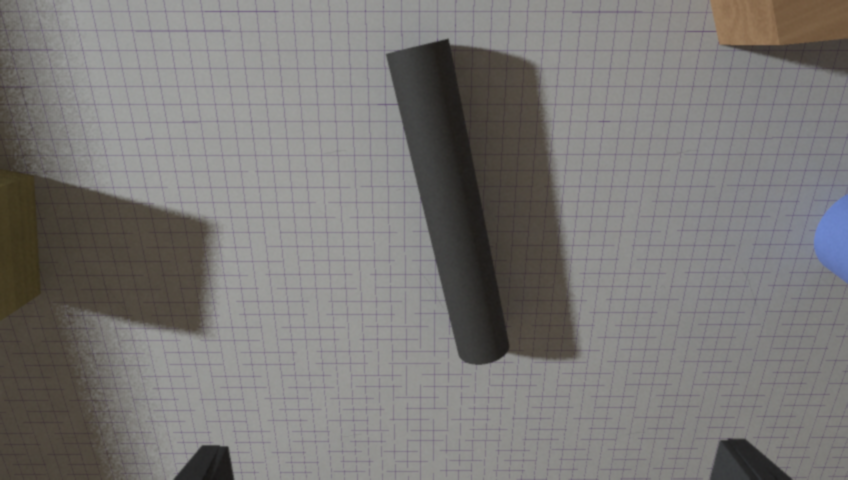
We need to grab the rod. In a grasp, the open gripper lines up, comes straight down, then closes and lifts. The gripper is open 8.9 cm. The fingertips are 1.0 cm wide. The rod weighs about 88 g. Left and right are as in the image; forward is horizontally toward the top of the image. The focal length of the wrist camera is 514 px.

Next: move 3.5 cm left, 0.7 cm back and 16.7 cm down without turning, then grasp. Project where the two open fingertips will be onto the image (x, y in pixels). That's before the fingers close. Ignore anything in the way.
[276, 214] and [457, 213]

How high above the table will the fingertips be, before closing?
1.1 cm

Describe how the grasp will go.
A finger hits the rod on the way in.
